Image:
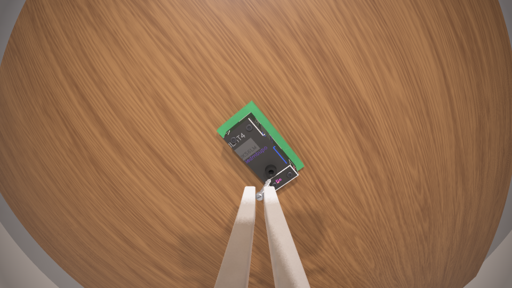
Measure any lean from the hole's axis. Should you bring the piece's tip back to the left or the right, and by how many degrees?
The left, 20.6°
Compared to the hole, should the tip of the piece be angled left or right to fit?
Left.
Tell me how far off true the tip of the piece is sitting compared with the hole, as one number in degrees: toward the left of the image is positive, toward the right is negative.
-20.6°
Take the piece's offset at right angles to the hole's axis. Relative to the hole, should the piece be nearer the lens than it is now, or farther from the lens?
Nearer
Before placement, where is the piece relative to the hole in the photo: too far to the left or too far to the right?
It's too far to the left.
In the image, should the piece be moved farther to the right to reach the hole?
Yes
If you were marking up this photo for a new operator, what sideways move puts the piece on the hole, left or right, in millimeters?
Right, 2.2 mm
